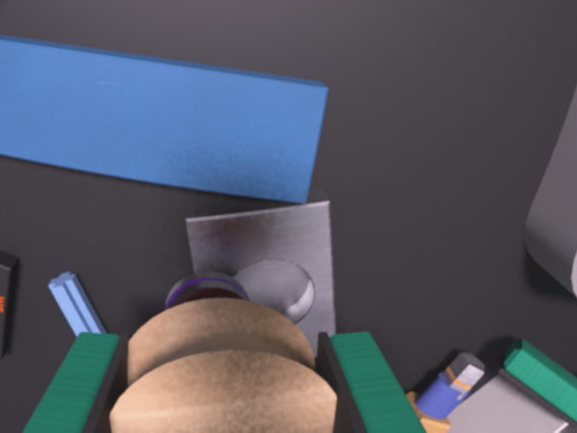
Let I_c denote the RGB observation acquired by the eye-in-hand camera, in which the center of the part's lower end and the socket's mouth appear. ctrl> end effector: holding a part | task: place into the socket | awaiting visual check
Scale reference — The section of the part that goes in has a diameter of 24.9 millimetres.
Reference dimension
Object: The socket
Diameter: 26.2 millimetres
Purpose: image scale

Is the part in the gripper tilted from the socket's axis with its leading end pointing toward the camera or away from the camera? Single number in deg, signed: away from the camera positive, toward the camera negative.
+8
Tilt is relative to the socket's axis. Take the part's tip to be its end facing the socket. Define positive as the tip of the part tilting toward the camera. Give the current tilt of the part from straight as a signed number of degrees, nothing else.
-8
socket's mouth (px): (271,297)
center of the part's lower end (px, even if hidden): (207,307)
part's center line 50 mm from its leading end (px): (221,410)
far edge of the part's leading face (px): (210,341)
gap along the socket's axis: 4.5 mm
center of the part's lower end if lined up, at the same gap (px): (272,305)
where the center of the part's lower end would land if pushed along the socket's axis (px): (208,299)
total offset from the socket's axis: 18.9 mm
